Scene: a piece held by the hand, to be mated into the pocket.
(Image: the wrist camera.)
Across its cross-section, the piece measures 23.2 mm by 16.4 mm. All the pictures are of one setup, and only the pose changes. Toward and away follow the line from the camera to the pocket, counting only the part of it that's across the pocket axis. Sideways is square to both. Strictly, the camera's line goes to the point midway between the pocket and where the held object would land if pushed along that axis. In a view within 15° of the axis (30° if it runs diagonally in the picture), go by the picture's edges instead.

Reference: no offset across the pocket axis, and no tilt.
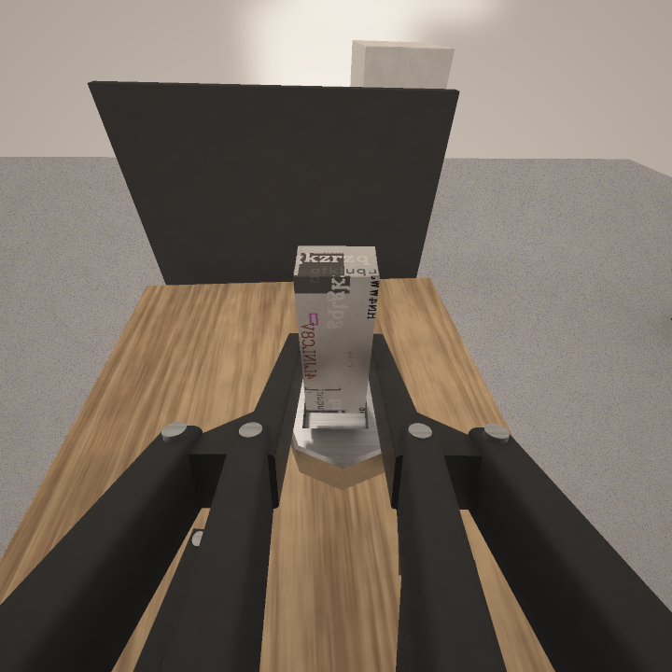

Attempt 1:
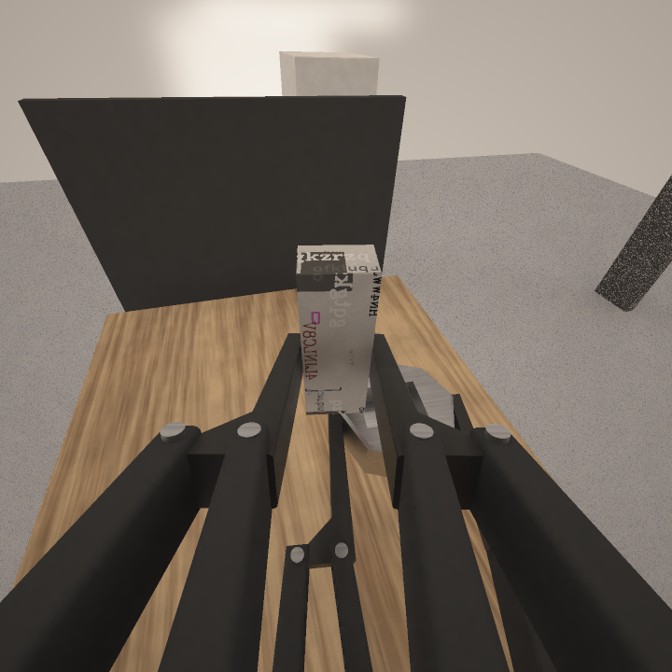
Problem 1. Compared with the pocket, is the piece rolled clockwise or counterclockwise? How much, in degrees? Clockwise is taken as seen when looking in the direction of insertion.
Clockwise, 7.0°

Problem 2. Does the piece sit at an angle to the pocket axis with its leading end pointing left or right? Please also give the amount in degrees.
Left, 0.9°

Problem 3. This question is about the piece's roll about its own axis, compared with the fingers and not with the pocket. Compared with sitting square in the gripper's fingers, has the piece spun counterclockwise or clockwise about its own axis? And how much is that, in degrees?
Counterclockwise, 3.4°

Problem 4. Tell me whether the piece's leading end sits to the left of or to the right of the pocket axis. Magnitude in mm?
Left, 24.6 mm

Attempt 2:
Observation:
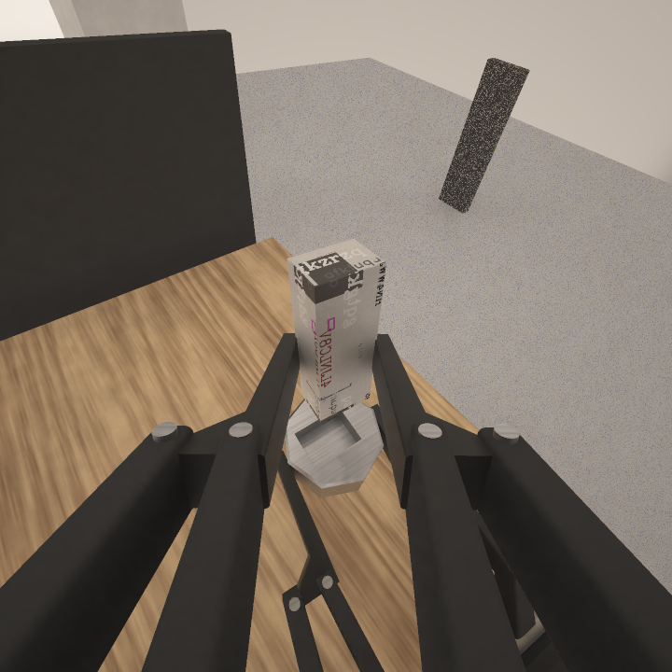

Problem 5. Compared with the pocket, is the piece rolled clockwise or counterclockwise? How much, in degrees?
Clockwise, 2.6°

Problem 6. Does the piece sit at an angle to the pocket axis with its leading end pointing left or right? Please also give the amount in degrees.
Right, 4.6°

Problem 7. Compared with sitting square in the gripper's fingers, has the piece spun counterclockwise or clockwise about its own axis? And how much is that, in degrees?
Counterclockwise, 31.7°

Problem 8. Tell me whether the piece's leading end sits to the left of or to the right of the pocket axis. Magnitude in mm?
Right, 0.9 mm

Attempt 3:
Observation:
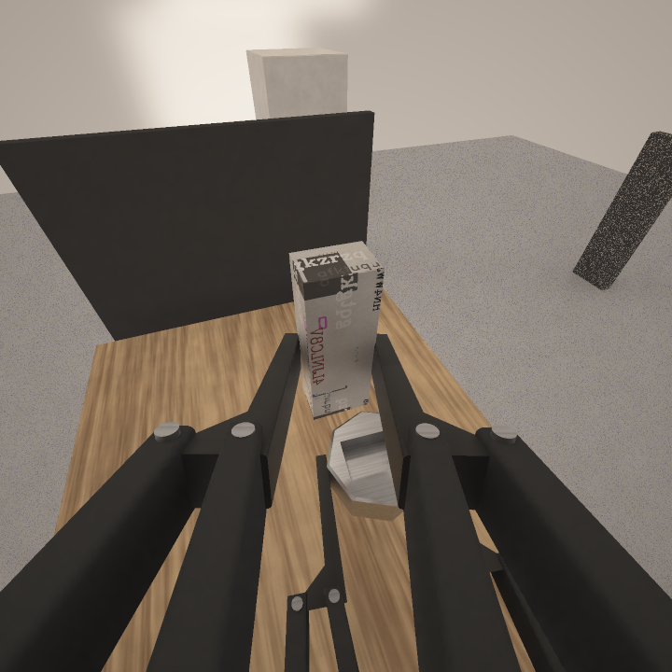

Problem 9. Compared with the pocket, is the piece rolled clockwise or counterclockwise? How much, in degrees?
Counterclockwise, 4.5°

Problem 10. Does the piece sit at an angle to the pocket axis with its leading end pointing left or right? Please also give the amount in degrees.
Left, 2.0°

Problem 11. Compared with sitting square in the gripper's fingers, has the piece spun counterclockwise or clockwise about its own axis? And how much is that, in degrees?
Counterclockwise, 19.1°

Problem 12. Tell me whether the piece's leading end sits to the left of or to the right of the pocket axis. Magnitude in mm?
Left, 17.0 mm

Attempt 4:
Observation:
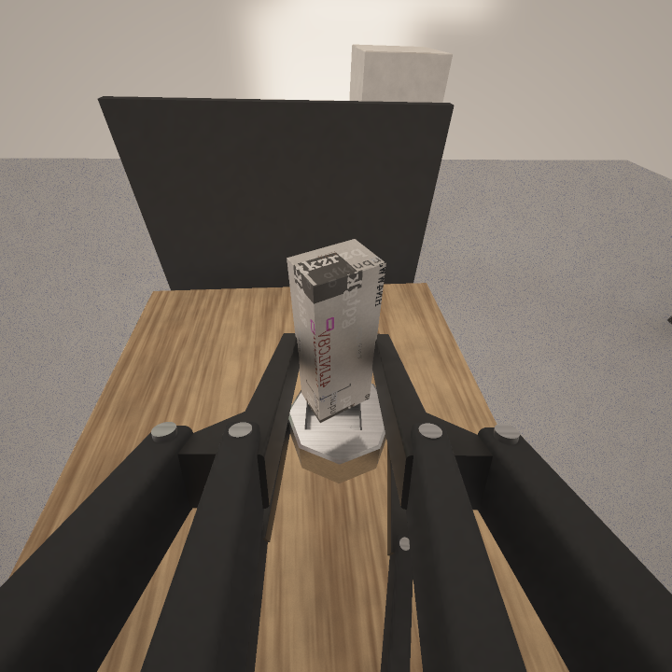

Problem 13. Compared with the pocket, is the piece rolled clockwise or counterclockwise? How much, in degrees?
Counterclockwise, 30.4°

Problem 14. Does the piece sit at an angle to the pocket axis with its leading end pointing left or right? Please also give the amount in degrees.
0.0°

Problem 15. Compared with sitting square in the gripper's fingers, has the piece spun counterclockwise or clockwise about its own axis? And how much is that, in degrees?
Counterclockwise, 30.4°

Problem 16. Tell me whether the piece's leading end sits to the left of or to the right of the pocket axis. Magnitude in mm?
Right, 0.8 mm

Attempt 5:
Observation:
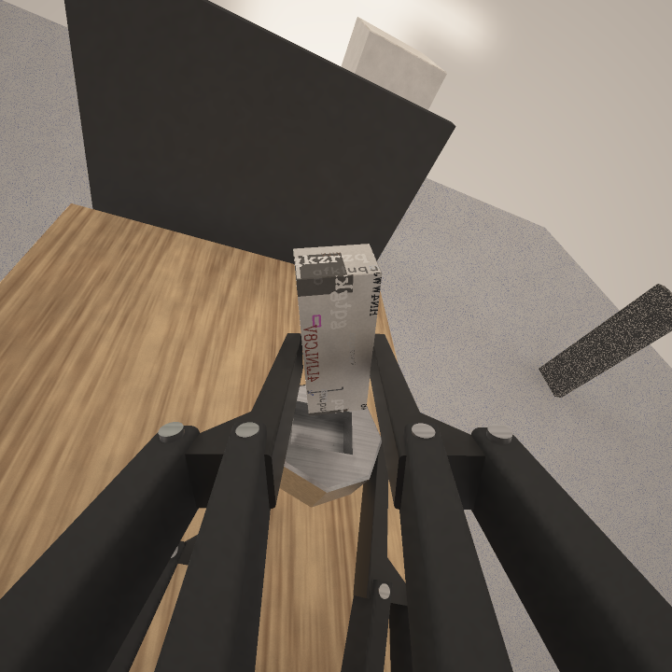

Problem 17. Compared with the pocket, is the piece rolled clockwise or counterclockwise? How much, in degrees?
Counterclockwise, 8.3°

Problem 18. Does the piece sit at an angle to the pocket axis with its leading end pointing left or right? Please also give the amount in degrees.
Right, 19.3°

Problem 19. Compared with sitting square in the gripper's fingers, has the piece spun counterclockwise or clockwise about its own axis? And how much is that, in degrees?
Counterclockwise, 8.3°

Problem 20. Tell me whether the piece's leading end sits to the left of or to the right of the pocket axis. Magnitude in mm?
Left, 3.5 mm
